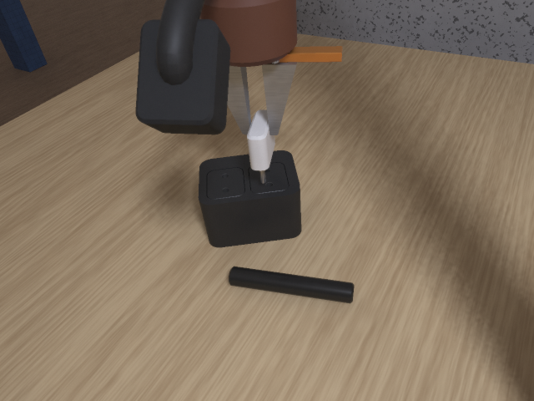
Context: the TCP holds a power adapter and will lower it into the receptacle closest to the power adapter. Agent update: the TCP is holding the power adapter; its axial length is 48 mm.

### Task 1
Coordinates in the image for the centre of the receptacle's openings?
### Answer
[268, 177]
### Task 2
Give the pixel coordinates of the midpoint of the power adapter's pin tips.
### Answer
[265, 174]
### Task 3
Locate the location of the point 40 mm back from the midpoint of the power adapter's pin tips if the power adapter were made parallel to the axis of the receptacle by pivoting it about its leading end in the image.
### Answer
[261, 132]
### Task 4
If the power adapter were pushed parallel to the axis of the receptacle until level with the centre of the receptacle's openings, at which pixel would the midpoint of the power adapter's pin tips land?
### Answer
[265, 180]
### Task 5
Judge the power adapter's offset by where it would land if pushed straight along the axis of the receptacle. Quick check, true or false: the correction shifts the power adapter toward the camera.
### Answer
False
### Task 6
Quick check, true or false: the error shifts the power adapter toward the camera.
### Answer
True
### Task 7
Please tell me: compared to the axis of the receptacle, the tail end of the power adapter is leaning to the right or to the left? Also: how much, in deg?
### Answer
0°
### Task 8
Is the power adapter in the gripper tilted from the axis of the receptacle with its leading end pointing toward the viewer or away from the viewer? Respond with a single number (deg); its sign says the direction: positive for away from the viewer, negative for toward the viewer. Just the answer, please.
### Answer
0
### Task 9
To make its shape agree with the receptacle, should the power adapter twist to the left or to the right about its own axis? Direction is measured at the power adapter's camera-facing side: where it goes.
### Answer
right
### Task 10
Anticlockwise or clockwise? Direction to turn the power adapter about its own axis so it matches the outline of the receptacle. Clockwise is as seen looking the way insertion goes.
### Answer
anticlockwise
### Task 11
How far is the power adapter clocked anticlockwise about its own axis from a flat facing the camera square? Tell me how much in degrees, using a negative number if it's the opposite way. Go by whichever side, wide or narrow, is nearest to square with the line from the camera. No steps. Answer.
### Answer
-13
